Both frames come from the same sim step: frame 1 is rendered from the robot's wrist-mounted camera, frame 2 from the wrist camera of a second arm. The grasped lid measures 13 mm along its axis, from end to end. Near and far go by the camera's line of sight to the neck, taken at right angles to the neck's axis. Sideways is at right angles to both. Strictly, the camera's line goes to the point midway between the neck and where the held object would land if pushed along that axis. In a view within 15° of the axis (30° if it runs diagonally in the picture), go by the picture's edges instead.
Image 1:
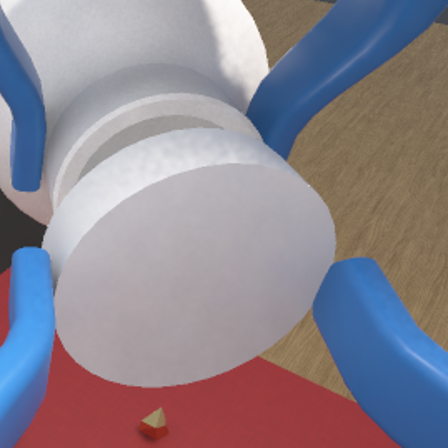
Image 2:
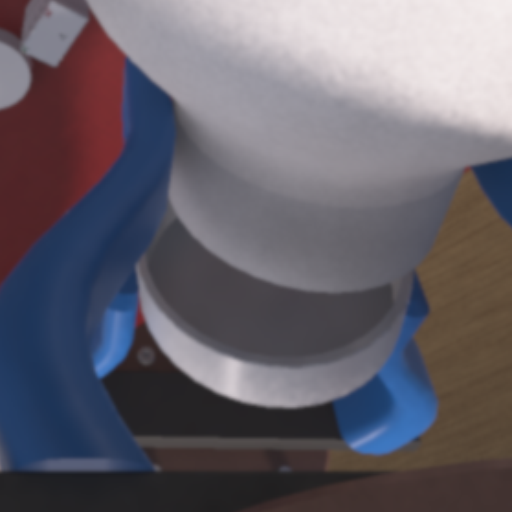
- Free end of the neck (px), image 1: (160, 198)
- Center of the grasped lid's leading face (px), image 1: (168, 247)
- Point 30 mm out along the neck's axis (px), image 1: (200, 279)
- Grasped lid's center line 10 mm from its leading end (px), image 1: (187, 279)
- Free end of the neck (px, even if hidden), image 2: (296, 188)
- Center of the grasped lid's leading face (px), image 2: (268, 243)
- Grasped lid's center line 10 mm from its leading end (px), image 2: (266, 274)
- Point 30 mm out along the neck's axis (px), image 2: (271, 293)
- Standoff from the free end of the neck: 17 mm
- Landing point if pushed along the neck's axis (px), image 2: (282, 181)
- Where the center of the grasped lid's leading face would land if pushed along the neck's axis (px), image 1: (149, 205)
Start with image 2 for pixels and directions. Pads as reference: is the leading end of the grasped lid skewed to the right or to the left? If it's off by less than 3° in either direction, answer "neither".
Left
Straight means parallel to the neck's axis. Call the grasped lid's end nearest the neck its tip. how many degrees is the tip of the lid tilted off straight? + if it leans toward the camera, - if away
+4.4°
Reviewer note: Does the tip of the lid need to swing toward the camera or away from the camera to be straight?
The tip needs to swing 4.4° away from the camera.
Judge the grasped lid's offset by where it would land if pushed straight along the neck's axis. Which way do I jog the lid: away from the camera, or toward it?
toward
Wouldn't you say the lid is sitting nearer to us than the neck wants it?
No
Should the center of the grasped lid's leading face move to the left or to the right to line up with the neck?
Right
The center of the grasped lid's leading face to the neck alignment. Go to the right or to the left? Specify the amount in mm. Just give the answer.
3 mm right
